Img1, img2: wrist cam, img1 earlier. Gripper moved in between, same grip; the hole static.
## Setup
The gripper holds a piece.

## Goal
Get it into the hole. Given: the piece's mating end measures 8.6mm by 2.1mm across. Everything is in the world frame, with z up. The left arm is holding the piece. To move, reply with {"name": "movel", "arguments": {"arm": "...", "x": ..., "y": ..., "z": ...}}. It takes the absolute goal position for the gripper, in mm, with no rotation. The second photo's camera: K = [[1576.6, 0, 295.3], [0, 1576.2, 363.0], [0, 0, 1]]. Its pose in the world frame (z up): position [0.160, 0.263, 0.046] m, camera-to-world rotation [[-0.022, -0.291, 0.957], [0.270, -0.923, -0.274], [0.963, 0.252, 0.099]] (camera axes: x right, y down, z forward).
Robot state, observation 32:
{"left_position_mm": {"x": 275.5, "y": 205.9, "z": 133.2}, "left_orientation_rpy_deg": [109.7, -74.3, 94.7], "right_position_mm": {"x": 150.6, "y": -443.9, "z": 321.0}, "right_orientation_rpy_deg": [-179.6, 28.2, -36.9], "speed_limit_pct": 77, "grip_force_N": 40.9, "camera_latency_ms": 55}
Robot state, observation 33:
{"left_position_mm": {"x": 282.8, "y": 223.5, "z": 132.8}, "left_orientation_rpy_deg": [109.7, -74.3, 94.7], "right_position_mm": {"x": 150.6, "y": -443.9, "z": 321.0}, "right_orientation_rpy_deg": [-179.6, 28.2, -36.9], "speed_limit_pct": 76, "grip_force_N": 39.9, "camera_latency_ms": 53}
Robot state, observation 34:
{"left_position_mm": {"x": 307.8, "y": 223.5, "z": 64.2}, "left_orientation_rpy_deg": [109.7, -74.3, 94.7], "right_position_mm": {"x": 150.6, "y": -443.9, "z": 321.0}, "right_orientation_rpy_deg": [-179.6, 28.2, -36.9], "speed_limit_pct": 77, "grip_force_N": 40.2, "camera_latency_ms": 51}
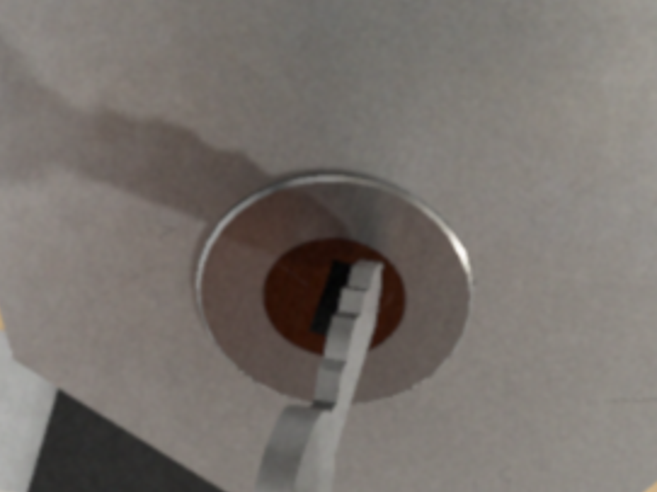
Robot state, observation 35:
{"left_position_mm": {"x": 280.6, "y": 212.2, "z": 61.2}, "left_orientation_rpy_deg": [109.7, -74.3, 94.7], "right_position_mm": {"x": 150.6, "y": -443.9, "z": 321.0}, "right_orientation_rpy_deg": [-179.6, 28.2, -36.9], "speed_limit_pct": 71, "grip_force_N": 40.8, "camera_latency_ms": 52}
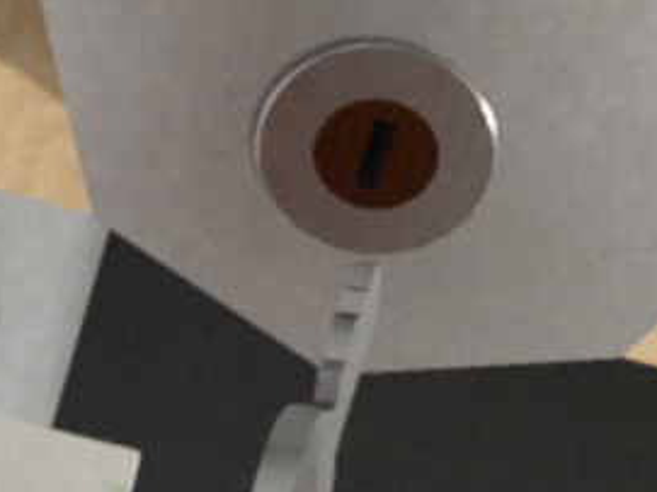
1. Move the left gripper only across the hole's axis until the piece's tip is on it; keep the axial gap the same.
{"name": "movel", "arguments": {"arm": "left", "x": 282.3, "y": 207.6, "z": 62.1}}

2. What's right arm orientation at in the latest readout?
[-179.6, 28.2, -36.9]

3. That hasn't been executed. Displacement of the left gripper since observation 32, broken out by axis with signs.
{"x": 5.1, "y": 6.3, "z": -72.0}
